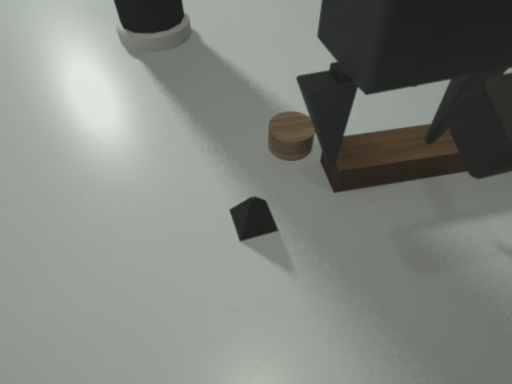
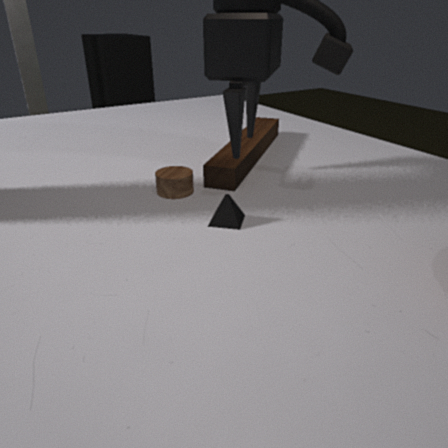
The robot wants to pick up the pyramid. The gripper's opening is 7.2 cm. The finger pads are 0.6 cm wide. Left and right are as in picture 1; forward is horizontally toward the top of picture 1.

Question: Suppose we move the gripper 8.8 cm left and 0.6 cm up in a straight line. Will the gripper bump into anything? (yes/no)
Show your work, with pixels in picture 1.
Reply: Path of the gripper's tip: (380, 152) to (256, 146)
Height above the table: 4.1 cm to 4.7 cm
Nothing is in the way.
Answer: no
